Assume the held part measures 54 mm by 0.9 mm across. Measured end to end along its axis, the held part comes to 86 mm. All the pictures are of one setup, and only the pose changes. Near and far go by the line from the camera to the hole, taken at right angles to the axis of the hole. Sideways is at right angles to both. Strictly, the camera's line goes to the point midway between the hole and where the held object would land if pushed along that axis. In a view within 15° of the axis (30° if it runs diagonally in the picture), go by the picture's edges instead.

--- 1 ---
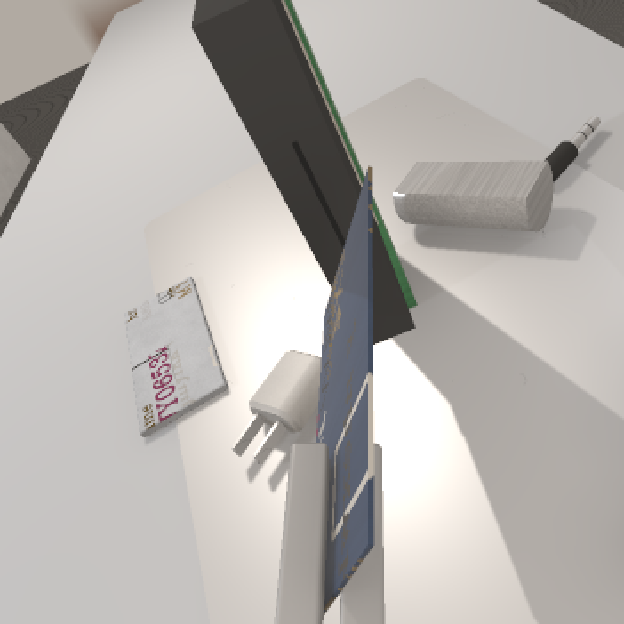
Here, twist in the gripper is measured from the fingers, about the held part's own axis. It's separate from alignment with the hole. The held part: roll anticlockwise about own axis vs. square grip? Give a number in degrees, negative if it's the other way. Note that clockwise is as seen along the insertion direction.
-13

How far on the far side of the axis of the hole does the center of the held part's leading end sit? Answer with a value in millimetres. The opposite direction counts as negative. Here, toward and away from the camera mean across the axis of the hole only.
+2.3

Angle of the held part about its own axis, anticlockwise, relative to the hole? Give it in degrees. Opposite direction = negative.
-33
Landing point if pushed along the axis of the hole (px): (341, 237)
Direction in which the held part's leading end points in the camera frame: [0.00, -0.76, 0.65]

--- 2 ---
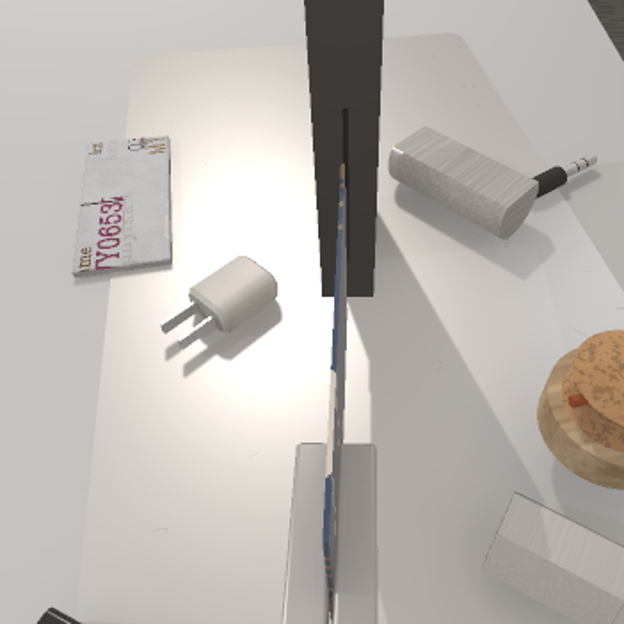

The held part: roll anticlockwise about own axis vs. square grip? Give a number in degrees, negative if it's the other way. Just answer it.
0

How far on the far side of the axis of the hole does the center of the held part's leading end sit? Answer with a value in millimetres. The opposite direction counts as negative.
0.0

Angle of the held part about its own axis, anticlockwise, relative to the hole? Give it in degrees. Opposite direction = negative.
0
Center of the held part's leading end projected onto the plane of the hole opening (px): (346, 194)
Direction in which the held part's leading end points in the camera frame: [0.00, -0.76, 0.65]

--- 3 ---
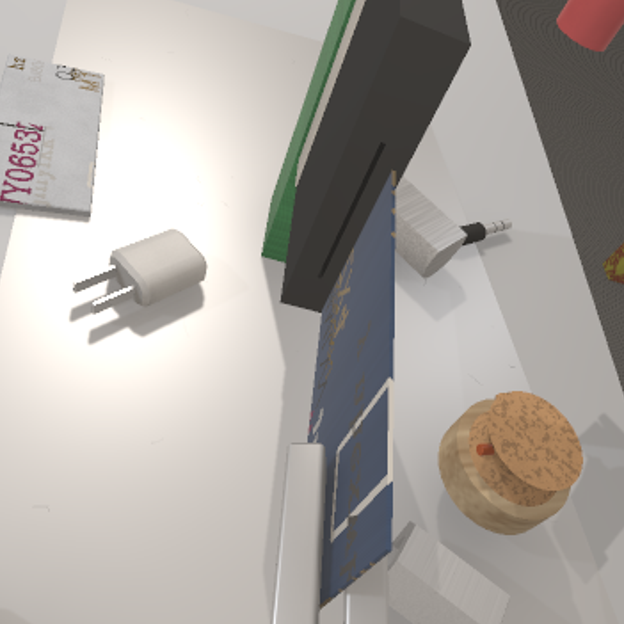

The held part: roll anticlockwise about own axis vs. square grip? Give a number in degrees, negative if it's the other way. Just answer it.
-20

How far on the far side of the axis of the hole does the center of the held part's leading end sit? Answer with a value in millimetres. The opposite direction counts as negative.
-6.9

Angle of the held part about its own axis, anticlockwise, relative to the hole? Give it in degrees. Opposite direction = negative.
0
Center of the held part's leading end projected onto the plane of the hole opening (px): (356, 199)
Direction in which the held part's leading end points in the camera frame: [0.03, -0.76, 0.65]

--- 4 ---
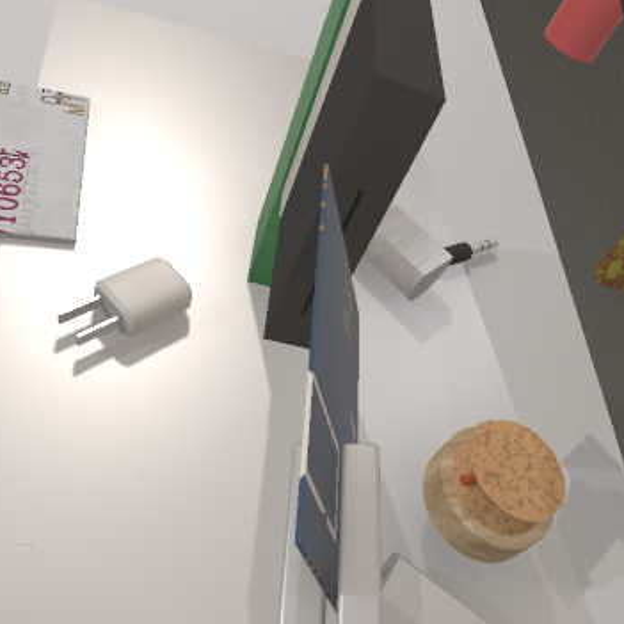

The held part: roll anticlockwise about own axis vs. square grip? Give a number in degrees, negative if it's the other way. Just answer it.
+8

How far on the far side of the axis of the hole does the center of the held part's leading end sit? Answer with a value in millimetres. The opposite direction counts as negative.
-16.0

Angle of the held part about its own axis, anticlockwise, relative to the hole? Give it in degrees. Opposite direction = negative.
+28
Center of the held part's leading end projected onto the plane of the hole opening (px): (345, 219)
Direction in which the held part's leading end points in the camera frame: [0.00, -0.76, 0.65]

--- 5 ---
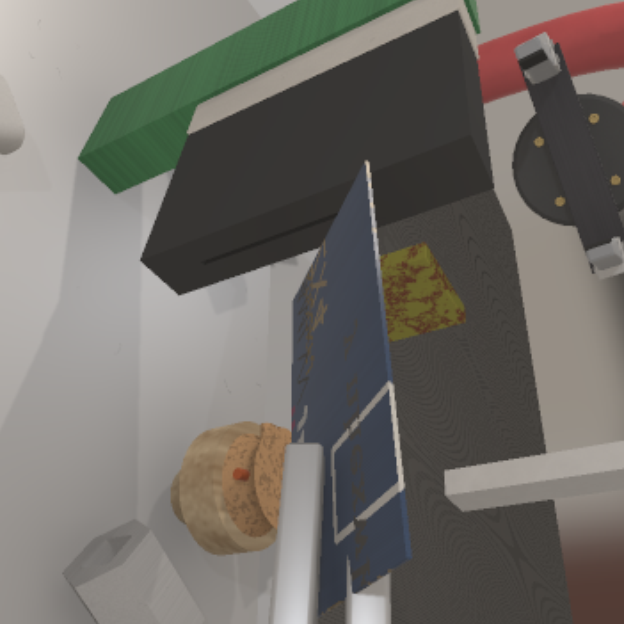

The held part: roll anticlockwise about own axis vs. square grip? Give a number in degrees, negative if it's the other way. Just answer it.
-22

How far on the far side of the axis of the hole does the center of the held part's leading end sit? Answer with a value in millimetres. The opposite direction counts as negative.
-10.8

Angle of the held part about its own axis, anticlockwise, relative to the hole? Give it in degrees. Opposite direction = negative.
+40
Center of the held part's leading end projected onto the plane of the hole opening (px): (329, 214)
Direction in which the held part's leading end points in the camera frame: [-0.07, -0.80, 0.60]

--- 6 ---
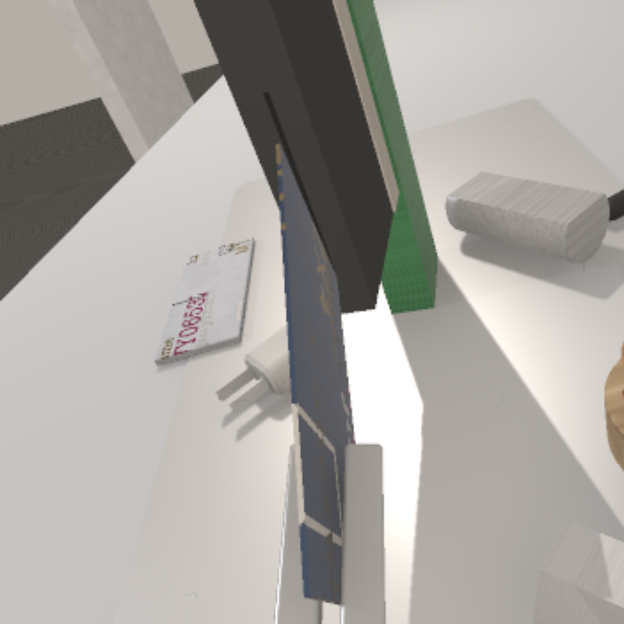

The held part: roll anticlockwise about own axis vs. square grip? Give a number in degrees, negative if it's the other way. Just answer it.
+11

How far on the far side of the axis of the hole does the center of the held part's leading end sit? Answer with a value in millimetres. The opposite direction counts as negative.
-4.8

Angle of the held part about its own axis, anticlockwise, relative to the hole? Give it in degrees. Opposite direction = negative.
-6
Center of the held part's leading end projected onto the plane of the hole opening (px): (325, 183)
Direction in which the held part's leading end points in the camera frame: [-0.12, -0.86, 0.49]

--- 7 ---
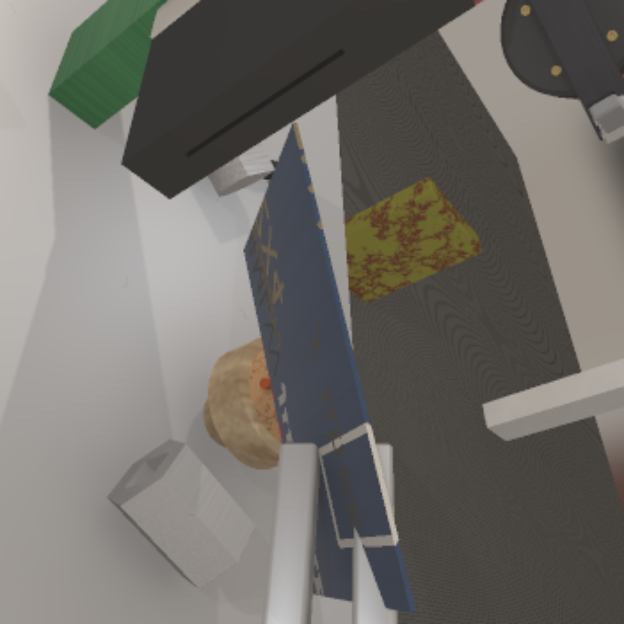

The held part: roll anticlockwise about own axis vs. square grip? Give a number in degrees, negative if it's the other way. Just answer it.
-20

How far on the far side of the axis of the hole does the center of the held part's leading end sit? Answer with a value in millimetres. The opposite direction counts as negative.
-2.9

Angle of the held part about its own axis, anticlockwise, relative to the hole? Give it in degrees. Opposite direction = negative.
+38
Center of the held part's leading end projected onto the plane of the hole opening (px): (270, 99)
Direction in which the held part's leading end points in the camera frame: [-0.24, -0.93, 0.28]

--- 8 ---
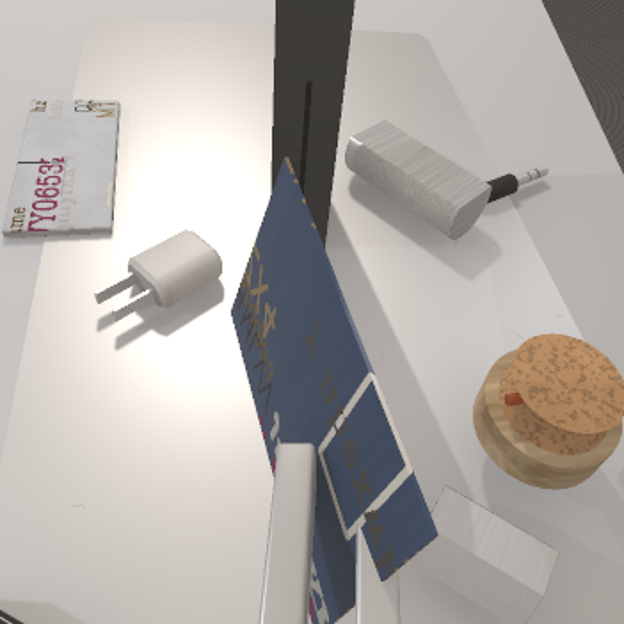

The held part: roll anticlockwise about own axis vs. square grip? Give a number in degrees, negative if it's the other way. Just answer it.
-22

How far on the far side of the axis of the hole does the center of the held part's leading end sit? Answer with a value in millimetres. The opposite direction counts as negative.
+3.0

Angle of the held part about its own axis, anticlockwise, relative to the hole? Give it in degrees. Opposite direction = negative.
-14
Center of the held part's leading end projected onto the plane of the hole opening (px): (267, 174)
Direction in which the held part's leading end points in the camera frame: [-0.33, -0.77, 0.54]
